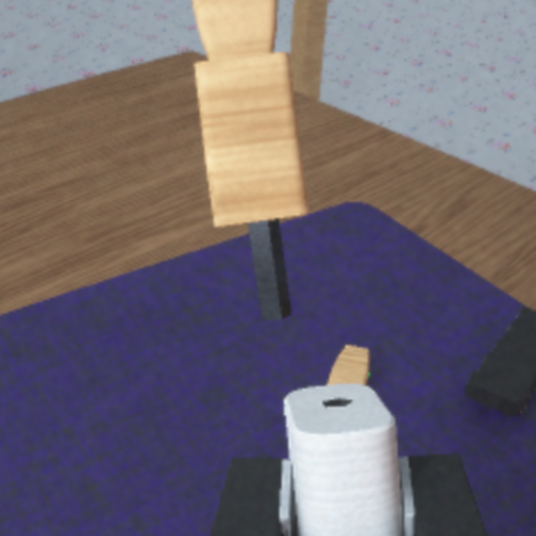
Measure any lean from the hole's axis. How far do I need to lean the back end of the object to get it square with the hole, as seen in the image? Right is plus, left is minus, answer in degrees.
3°
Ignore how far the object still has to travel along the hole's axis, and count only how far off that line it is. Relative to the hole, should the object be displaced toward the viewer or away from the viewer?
Away from the viewer
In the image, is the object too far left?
Yes
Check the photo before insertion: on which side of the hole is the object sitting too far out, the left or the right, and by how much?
The left, 9.2 mm
